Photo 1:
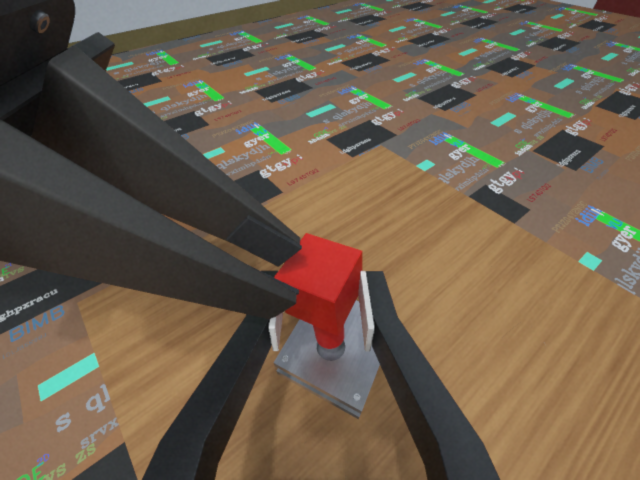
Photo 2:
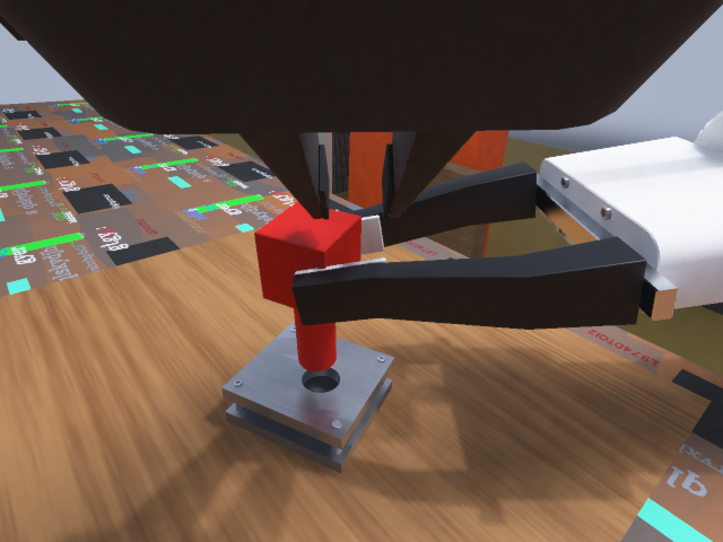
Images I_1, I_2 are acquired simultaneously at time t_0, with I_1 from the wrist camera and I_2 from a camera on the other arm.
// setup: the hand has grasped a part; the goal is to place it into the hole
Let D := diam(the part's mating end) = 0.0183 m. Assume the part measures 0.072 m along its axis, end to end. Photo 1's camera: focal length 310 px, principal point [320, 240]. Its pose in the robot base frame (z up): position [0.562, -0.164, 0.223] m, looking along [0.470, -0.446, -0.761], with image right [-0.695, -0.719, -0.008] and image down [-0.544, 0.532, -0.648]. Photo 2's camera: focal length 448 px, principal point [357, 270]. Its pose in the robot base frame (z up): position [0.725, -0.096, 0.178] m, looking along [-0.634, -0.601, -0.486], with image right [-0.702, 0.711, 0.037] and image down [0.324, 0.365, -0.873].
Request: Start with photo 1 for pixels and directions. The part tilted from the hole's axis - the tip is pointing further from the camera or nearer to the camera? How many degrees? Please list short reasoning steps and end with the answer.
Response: Tip at [330, 334]
50 mm back along its center line: [323, 290]
If it were straight, that would be at [331, 293]
The difference has a component of 2.1 px further from the camera
At about 1.72 px/mm, that's 2.1 / 1.72 = 1.2 mm
Its top leans asin(1.2 / 50) = 1° that way, so its tip points nearer to the camera
Answer: nearer, 1 degree
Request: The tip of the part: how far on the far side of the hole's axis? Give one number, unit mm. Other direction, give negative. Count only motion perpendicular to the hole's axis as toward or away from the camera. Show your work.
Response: Photo 1: tip at [330, 334], hole at [330, 346]
Photo 2: tip at [317, 357], hole at [321, 378]
Let g be the gap along the axis, d the offset away from photo 1's camera, and s the offset to the right in photo 1
s ≈ -0.8 mm
In photo 1 it looks 6.7 mm out along the axis: 0.37 g + 0.93 d = 6.7
In photo 2 it looks 10.1 mm out along the axis: 0.73 g + 0.08 d + 0.67 s = 10.1
Solving: g = 14.4 mm, d = 1.5 mm
Answer: 1.5
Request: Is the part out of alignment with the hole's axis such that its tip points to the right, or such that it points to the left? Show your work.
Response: Tip at [330, 334]
50 mm back along its center line: [323, 290]
If it were straight, that would be at [331, 293]
The difference has a component of 8.9 px to the left
At about 1.98 px/mm, that's 8.9 / 1.98 = 4.5 mm
Its top leans asin(4.5 / 50) = 5° that way, so its tip points to the right
Answer: right
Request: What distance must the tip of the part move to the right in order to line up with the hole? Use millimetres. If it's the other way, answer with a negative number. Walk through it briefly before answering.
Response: Tip at [330, 334], hole at [330, 346]
Gap along the axis ≈ 14.4 mm
Pushed straight in, it lands at [329, 343]
Its miss has a component of 1.2 px to the left
Scale that way ≈ 1.52 px/mm
Offset = 1.2 / 1.52 = 0.8 mm
Answer: 0.8
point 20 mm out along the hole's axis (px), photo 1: [331, 333]
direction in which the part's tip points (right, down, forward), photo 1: [0.10, 0.67, 0.74]
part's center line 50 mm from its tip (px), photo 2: [312, 271]
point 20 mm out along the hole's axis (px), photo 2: [320, 347]
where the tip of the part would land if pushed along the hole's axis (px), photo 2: [317, 379]
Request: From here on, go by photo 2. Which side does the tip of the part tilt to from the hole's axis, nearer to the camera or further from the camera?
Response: further
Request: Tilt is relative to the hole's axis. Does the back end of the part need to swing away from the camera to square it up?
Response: Yes
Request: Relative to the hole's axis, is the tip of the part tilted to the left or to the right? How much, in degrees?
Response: right, 2 degrees
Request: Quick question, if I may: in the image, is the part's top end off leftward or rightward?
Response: It is off 2° leftward.
